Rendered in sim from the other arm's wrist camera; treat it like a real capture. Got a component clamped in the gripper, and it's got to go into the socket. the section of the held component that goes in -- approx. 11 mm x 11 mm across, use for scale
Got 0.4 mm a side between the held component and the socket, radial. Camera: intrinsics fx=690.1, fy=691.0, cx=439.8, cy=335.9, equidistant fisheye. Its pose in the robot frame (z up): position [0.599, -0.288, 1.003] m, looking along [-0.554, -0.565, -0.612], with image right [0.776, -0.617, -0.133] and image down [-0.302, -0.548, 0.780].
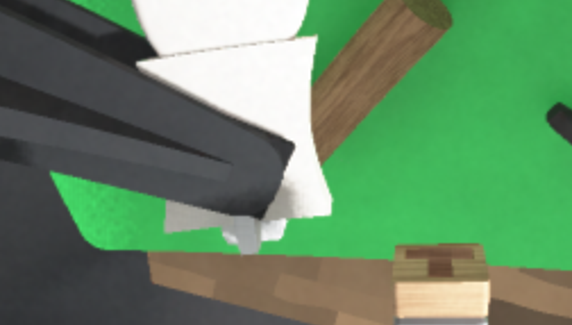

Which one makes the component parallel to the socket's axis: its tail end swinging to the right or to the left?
right
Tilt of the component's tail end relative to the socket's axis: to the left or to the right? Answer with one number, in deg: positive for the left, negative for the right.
2
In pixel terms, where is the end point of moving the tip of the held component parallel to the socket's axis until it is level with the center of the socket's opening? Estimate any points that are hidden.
[256, 265]
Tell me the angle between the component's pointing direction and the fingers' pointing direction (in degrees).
60
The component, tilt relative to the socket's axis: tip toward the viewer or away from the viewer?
toward
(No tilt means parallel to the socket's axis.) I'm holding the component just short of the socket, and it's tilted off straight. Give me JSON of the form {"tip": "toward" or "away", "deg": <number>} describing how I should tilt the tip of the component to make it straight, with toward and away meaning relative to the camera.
{"tip": "away", "deg": 3}
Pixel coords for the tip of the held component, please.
[253, 244]
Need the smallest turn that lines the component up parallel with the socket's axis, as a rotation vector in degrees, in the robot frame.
[1, -2, -2]
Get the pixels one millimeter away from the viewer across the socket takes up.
2.6
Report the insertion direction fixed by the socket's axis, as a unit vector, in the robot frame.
[-0.54, -0.76, 0.36]
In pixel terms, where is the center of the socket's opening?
[439, 261]
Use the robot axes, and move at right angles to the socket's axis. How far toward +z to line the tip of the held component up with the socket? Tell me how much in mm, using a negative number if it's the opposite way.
-4.7
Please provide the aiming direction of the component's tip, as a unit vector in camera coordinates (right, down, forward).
[0.04, 0.88, 0.47]
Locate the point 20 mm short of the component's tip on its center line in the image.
[237, 129]
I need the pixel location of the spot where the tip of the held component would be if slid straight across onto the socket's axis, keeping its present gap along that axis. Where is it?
[439, 240]
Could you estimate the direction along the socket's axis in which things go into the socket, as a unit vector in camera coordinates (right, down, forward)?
[0.00, 0.86, 0.51]
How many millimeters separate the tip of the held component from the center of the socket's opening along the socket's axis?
3.9 mm
